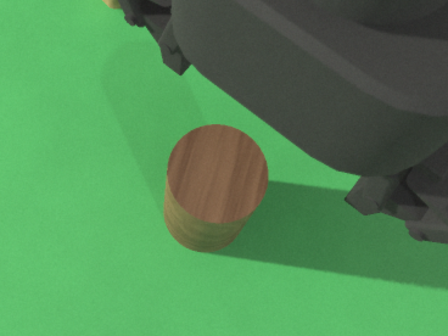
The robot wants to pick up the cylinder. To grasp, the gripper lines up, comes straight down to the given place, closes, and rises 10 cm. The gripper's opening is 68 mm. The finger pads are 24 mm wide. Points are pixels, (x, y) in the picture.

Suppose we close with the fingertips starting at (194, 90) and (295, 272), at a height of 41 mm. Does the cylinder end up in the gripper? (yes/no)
yes
